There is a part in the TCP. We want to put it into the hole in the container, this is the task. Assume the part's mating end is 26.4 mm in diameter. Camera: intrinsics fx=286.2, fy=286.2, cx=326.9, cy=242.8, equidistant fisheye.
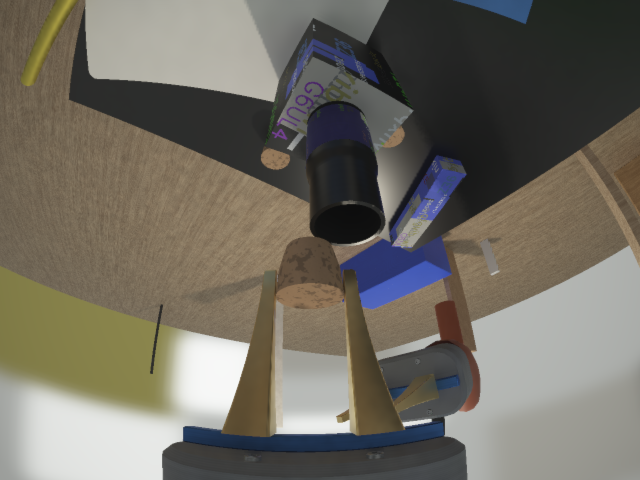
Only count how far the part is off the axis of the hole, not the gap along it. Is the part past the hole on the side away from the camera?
Yes

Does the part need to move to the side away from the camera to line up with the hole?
No

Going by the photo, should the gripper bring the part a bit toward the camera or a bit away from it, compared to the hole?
A bit toward the camera, 14.7 mm.

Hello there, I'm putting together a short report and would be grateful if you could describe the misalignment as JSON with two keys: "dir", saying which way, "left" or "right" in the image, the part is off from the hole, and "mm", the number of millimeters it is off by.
{"dir": "left", "mm": 16.8}

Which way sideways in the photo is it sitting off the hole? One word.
left
